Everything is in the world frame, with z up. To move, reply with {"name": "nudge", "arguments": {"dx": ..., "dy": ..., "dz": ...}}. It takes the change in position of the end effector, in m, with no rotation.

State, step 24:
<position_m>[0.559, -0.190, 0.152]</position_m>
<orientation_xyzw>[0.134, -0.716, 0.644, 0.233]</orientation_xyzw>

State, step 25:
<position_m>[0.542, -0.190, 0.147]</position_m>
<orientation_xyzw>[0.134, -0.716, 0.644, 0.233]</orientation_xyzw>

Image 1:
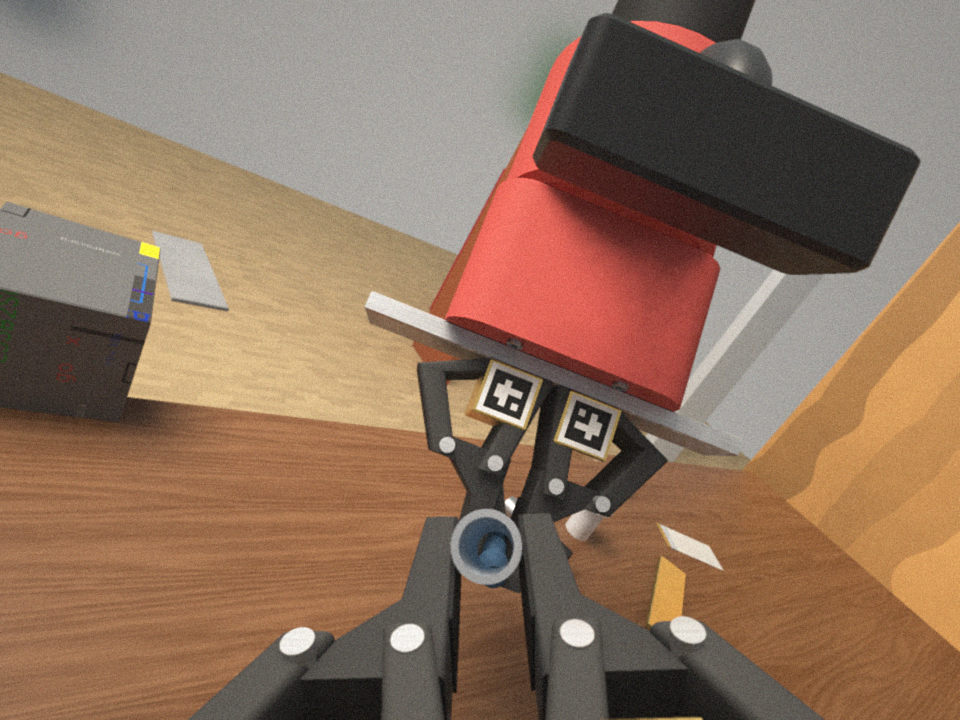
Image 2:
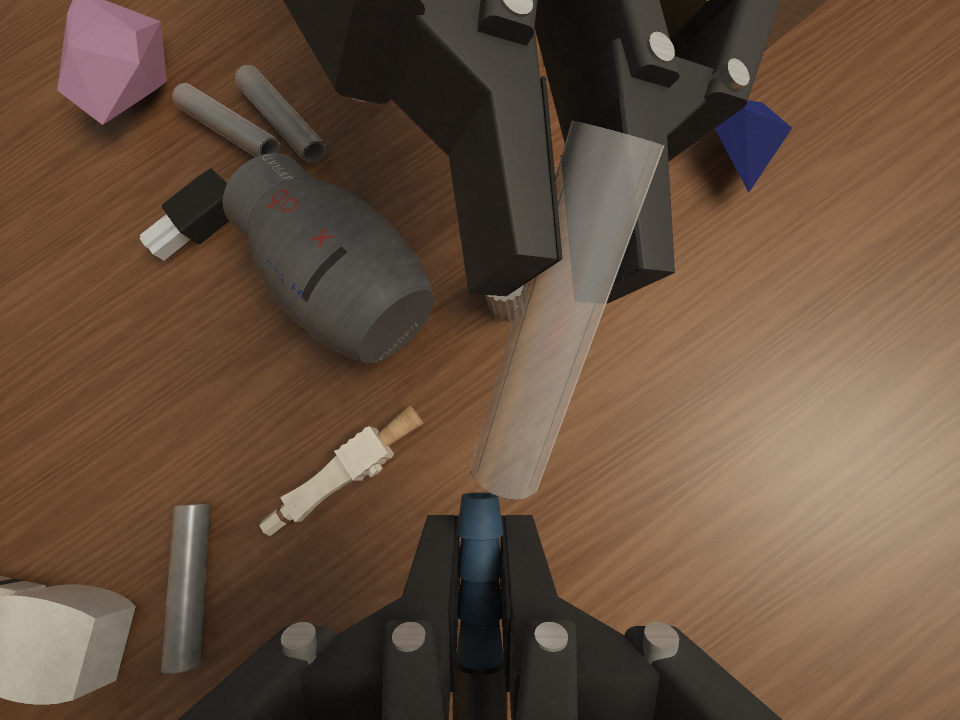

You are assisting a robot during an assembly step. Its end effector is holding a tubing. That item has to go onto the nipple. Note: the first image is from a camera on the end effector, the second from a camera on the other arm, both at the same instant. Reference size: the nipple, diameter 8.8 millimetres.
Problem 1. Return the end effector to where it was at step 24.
{"name": "nudge", "arguments": {"dx": 0.017, "dy": 0.000, "dz": 0.005}}

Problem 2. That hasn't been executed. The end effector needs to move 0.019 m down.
{"name": "nudge", "arguments": {"dx": 0.000, "dy": 0.000, "dz": -0.019}}
